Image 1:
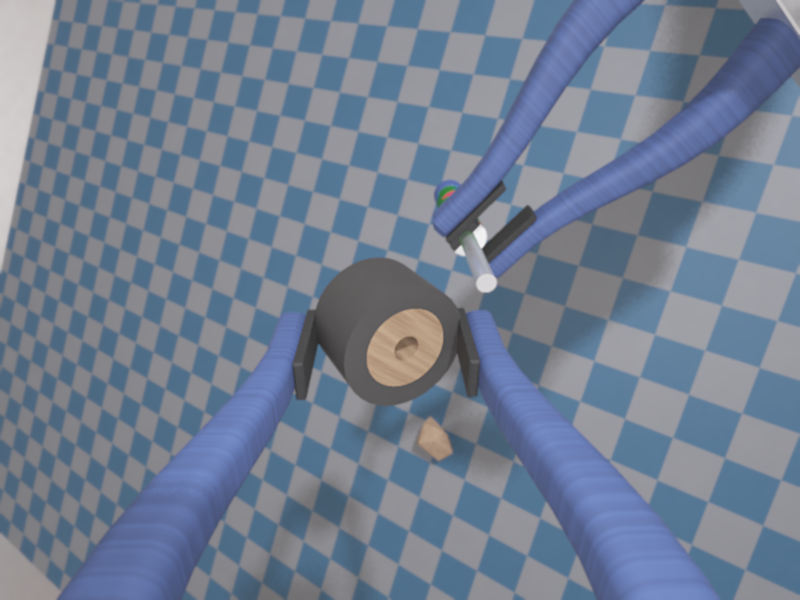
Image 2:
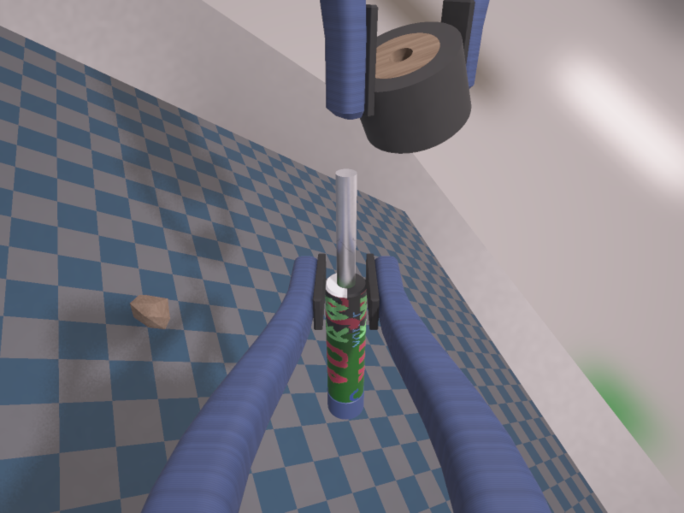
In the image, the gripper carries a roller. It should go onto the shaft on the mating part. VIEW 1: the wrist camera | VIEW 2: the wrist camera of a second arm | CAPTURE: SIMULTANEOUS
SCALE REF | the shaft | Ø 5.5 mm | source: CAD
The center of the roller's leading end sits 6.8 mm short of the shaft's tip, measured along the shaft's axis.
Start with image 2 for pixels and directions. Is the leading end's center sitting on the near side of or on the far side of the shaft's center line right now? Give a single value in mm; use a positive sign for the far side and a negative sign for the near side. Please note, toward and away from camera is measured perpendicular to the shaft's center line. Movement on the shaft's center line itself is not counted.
26.7

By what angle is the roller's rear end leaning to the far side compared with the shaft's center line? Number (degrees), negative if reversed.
-20.1

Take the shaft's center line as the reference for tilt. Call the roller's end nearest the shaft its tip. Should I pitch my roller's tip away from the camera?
No.

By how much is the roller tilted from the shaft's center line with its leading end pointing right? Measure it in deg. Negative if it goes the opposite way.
17.5

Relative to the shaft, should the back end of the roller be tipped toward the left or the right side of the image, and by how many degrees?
Toward the right side, 17.5 degrees

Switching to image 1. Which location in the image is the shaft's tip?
[486, 283]

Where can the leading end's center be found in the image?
[369, 312]

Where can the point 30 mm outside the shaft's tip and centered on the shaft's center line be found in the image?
[510, 340]

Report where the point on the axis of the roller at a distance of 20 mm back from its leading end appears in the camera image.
[405, 347]

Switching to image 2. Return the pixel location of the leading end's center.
[417, 119]

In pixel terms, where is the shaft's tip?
[346, 172]

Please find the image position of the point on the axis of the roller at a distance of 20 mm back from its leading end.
[401, 56]

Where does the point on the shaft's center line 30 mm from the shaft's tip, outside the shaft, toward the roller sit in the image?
[346, 43]

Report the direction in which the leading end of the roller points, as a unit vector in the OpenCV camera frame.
[0.33, 0.60, 0.73]

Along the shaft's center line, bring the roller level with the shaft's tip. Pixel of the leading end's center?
[415, 141]

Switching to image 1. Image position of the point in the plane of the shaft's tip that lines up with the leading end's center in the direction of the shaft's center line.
[369, 300]
